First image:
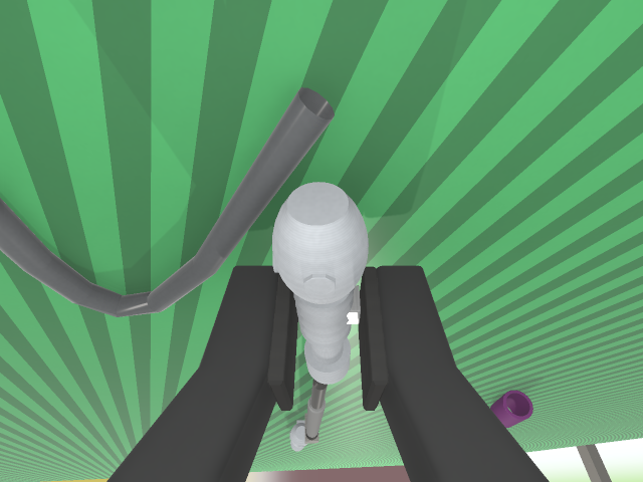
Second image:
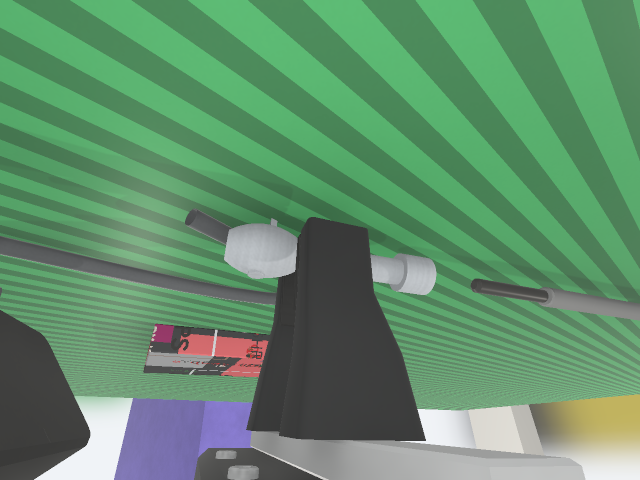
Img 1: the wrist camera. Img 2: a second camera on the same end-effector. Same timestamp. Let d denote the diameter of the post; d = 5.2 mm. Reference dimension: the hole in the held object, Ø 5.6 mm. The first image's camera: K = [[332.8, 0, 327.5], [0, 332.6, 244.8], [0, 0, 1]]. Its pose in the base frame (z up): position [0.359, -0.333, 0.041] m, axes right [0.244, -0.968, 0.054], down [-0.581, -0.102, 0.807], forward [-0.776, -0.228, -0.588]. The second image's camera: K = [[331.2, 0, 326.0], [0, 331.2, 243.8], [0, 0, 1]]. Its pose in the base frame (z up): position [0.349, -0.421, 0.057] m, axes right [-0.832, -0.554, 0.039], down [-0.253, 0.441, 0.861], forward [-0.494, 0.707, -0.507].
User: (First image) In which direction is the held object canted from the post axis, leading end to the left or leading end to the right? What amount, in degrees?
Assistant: Right, 5°

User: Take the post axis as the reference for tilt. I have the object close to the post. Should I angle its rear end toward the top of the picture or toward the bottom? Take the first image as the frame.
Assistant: Bottom
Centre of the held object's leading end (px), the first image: (328, 362)
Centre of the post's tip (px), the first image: (320, 381)
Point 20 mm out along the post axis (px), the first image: (323, 363)
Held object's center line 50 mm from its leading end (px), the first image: (321, 258)
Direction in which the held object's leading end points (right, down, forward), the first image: [0.02, 0.62, 0.78]
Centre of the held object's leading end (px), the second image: (425, 276)
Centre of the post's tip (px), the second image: (473, 285)
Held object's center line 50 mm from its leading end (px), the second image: (273, 252)
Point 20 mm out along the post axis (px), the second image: (427, 277)
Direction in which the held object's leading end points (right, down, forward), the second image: [0.95, 0.17, 0.27]
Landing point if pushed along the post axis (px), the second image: (476, 284)
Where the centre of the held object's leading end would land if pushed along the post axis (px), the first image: (324, 382)
